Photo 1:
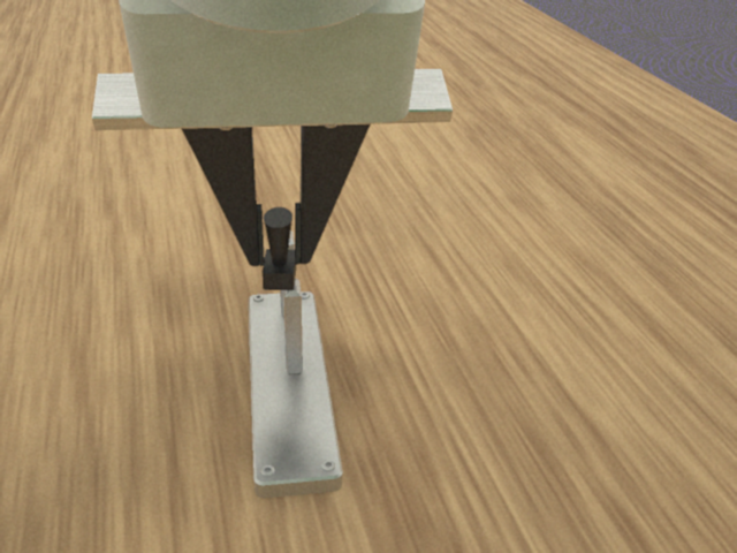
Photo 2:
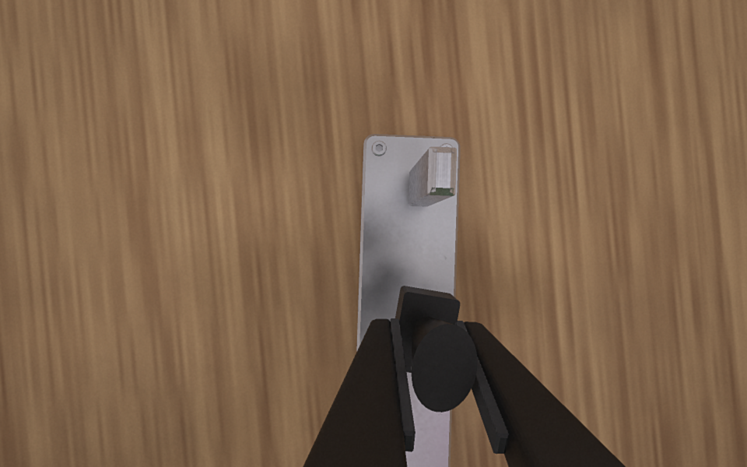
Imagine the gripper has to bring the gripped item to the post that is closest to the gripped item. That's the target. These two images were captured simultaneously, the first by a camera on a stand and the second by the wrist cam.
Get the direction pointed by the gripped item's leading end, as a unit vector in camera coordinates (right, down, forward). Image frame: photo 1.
[-0.04, 0.81, 0.58]

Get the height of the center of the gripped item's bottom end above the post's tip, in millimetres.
1.1

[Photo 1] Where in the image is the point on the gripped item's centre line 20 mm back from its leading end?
(278, 239)

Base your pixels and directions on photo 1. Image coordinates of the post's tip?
(291, 284)

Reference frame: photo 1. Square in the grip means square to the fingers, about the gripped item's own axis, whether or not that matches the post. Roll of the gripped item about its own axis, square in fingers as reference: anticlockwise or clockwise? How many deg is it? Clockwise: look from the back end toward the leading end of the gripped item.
7° clockwise

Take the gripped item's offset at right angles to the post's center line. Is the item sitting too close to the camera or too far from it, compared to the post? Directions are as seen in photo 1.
Too far

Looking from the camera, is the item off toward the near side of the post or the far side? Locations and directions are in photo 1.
Far side

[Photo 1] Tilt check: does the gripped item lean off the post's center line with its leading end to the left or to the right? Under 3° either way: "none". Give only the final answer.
none

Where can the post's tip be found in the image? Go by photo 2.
(437, 341)

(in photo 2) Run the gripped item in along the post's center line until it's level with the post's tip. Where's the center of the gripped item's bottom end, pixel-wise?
(419, 324)

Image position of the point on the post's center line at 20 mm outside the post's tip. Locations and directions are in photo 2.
(455, 364)

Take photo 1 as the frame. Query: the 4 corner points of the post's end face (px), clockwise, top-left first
(284, 278), (297, 277), (299, 291), (285, 292)

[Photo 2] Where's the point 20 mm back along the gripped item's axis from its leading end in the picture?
(434, 349)

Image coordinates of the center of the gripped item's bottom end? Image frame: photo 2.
(420, 325)

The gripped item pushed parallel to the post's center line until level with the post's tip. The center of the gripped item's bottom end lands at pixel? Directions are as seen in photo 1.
(280, 280)

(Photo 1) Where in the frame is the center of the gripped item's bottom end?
(280, 278)

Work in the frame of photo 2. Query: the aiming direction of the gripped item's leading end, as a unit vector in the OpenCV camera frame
[-0.04, -0.05, 1.00]

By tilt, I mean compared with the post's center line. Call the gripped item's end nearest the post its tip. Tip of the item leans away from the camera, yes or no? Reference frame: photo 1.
Yes

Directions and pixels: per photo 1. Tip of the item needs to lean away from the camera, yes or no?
No

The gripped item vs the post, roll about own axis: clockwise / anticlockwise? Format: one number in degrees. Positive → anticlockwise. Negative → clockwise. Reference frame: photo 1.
-8
